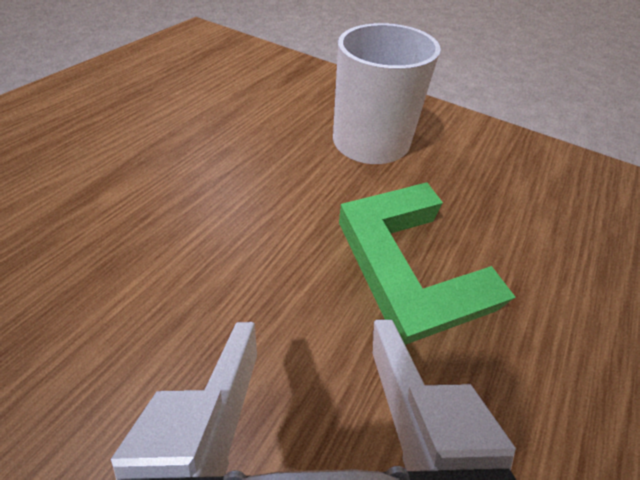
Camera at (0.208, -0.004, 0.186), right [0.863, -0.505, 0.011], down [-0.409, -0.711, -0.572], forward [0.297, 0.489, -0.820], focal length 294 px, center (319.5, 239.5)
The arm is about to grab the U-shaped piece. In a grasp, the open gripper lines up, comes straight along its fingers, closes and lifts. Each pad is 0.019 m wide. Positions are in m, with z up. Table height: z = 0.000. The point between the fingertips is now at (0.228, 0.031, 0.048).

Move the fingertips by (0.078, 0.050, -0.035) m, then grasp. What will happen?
It's held firmly, and lifts cleanly.

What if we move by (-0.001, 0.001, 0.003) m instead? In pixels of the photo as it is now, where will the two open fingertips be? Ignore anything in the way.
(252, 335) and (371, 333)

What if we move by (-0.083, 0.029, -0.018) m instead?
(76, 386) and (191, 383)

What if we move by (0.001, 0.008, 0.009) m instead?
(248, 315) and (367, 313)

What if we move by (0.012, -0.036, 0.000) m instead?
(317, 401) and (447, 398)

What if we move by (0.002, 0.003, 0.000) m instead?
(257, 331) and (372, 329)

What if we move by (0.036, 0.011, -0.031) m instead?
(313, 307) and (402, 306)

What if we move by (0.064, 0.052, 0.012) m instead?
(319, 197) and (412, 196)

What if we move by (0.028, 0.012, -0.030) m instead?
(301, 312) and (391, 311)
